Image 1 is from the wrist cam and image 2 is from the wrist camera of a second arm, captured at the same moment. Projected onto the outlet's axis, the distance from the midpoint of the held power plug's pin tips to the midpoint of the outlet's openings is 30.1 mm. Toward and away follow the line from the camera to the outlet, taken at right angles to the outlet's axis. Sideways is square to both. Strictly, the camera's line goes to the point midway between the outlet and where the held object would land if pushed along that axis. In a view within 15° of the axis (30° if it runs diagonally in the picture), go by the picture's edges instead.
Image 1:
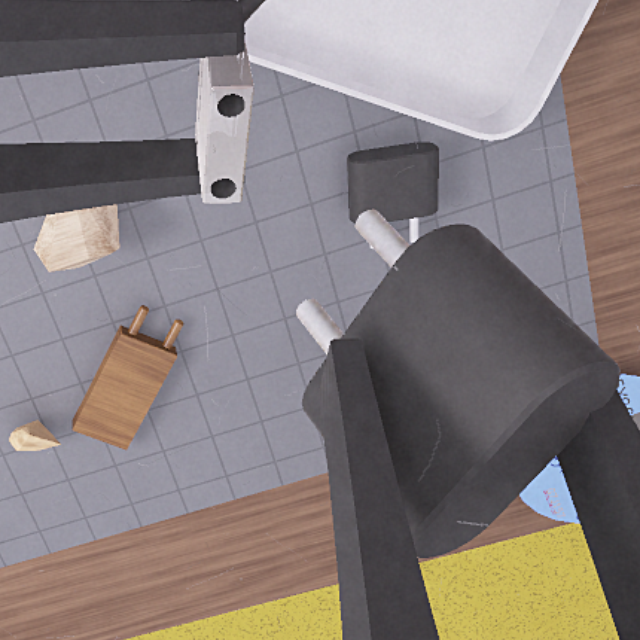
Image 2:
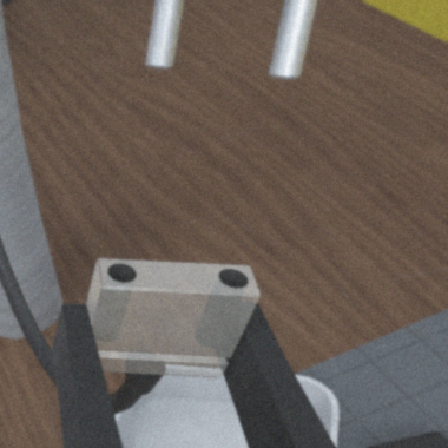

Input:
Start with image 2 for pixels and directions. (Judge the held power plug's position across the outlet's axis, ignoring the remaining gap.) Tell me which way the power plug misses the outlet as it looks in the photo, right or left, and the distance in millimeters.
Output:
Left, 4.1 millimeters
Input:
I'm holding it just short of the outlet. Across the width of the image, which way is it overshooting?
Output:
To the left.
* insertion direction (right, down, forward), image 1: [0.00, -0.74, 0.68]
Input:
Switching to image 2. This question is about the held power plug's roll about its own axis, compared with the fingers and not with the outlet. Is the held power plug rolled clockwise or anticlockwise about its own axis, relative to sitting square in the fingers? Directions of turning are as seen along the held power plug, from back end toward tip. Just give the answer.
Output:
clockwise
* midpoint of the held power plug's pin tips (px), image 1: (334, 263)
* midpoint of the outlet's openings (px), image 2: (177, 275)
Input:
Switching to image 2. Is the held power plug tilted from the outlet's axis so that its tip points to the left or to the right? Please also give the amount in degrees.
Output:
right, 8 degrees
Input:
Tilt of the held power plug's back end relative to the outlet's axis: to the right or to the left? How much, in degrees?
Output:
left, 8 degrees
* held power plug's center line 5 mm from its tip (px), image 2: (225, 39)
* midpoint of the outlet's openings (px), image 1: (227, 148)
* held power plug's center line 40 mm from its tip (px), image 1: (484, 439)
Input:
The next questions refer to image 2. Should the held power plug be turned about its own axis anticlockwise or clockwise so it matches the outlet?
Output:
anticlockwise
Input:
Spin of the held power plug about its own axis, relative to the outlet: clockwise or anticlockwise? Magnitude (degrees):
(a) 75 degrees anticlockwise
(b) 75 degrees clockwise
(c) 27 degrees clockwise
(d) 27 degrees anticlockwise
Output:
c
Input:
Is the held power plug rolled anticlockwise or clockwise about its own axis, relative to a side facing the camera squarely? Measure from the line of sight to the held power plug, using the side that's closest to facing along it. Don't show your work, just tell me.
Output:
clockwise
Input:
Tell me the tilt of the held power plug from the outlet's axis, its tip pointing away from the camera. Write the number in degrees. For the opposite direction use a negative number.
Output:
-22
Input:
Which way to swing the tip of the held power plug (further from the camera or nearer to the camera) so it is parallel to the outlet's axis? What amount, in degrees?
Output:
further, 22 degrees
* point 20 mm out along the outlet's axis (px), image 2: (210, 182)
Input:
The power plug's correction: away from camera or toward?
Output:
Toward the camera.
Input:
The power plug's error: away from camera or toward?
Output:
Away from the camera.
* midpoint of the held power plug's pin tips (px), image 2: (219, 72)
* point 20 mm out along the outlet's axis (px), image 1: (236, 218)
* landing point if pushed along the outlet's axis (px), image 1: (309, 154)
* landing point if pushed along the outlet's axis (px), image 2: (171, 219)
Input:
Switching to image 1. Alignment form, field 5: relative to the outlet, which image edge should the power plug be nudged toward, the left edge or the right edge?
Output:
Left edge
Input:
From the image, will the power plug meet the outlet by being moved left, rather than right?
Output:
Yes
